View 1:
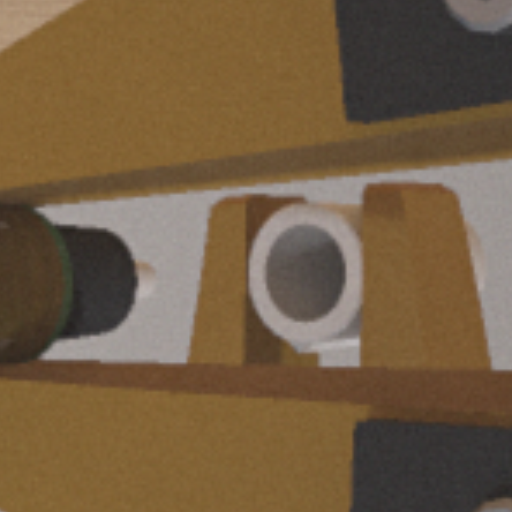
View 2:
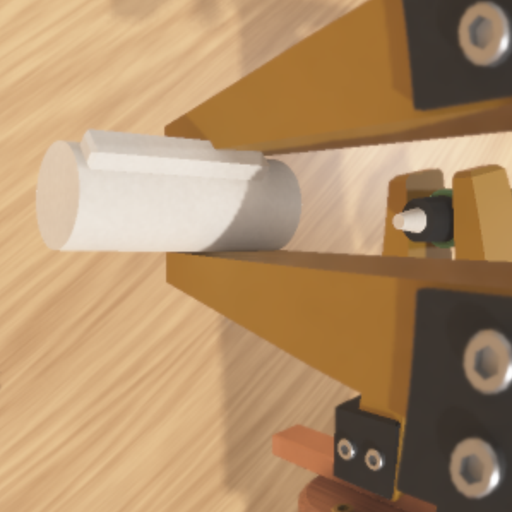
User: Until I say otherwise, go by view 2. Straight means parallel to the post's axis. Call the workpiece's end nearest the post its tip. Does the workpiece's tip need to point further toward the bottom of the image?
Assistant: No
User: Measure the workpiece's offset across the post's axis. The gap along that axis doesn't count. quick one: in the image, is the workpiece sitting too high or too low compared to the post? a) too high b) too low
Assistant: a
